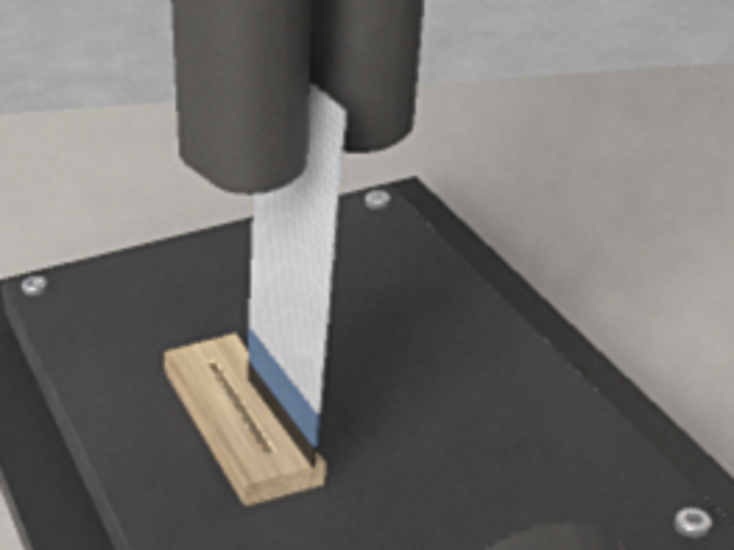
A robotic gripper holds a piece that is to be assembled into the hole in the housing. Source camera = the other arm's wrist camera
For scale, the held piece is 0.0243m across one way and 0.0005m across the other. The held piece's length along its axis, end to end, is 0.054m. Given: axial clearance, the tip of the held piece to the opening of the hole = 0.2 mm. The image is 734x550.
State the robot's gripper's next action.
Swing the piece's tail end 2° to the left, pivoting on its bottom. Shift the piece 6.1 mm to the left and 4.8 mm away from the viewer. Then slide it straight in.
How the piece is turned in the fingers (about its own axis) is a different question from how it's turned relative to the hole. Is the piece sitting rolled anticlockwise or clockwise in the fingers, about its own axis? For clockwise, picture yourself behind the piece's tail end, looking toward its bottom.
clockwise
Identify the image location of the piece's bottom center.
[279, 421]
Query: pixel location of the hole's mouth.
[239, 404]
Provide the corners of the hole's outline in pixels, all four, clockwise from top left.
[208, 362], [215, 360], [274, 450], [266, 452]
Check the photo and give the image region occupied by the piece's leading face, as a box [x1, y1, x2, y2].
[248, 380, 313, 466]
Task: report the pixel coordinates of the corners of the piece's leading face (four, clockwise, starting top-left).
[248, 381], [251, 380], [313, 465], [310, 466]
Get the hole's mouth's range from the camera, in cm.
20.5 cm
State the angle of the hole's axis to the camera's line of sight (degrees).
52
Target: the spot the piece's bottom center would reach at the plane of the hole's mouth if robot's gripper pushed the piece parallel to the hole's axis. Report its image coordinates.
[279, 423]
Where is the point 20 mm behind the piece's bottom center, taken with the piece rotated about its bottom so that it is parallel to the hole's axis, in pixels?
[280, 311]
